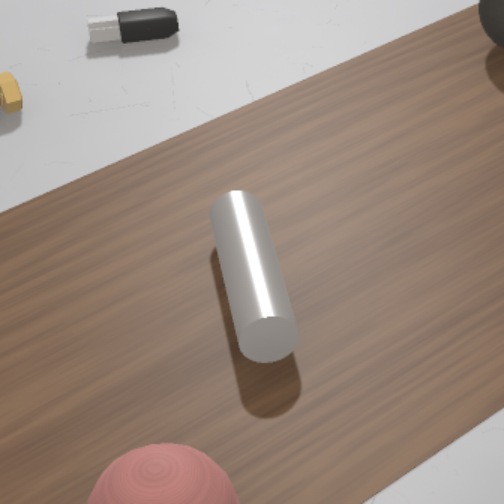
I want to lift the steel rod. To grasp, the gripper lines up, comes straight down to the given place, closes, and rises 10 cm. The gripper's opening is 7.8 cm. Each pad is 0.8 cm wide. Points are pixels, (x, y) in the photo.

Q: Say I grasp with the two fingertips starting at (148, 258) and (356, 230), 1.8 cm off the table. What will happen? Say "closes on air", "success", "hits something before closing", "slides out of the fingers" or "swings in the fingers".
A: slides out of the fingers
